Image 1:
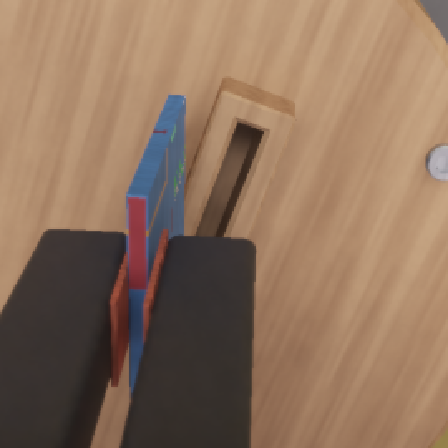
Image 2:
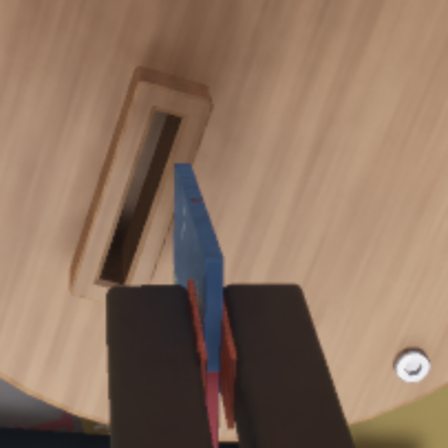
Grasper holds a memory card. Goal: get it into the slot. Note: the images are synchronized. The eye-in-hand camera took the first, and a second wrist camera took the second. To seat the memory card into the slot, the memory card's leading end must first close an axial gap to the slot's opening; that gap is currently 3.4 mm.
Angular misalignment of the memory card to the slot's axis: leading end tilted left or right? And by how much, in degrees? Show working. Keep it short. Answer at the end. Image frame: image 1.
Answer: Leading end at (176, 183)
30 mm back along its center line: (141, 294)
If it were straight, that would be at (149, 289)
The difference has a component of 7.1 px left
At about 9.85 px/mm, that's 7.1 / 9.85 = 0.7 mm
Its rear end leans asin(0.7 / 30) = 1° that way, so its leading end points right
So: right, 1 degree

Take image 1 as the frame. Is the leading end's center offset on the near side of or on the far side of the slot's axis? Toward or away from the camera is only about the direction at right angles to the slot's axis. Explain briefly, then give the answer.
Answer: Image 1: leading end at (176, 183), slot at (218, 212)
Image 2: leading end at (181, 247), slot at (139, 202)
Let g be the gap along the axis, d the offset away from image 1's camera, and s the offset to the right in image 1
s ≈ -6.2 mm
In image 1 it looks -3.0 mm out along the axis: 0.4 g + 0.92 d + 0.05 s = -3.0
In image 2 it looks 6.8 mm out along the axis: 0.38 g - 0.89 d - 0.26 s = 6.8
Solving: g = 3.4 mm, d = -4.4 mm
So: near side

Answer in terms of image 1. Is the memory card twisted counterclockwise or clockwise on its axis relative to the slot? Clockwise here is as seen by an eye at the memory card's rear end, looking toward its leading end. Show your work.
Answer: Across its leading end, its midline runs from (168, 182) to (184, 183)
Matched to the slot, that would run from (168, 180) to (184, 185)
So it's rolled about 17° counterclockwise
So: counterclockwise

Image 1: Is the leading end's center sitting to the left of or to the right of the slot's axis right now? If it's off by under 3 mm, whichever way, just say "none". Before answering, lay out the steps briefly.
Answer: Leading end at (176, 183), slot at (218, 212)
Gap along the axis ≈ 3.4 mm
Pushed straight in, it lands at (179, 173)
Its miss has a component of 46.3 px left
Scale that way ≈ 7.49 px/mm
Offset = 46.3 / 7.49 = 6.2 mm
So: left

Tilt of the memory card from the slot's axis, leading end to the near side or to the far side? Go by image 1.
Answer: near side

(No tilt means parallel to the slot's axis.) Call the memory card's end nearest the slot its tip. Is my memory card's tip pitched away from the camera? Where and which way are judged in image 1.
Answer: No.
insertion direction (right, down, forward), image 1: [-0.05, -0.46, 0.89]
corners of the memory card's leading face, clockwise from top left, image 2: (174, 163), (190, 162), (187, 326), (172, 327)
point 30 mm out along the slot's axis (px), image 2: (153, 301)
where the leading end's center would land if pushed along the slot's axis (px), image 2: (179, 237)

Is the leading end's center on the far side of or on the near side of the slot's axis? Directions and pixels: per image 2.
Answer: far side

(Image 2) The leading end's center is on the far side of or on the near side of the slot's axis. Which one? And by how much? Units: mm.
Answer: far side, 6.1 mm
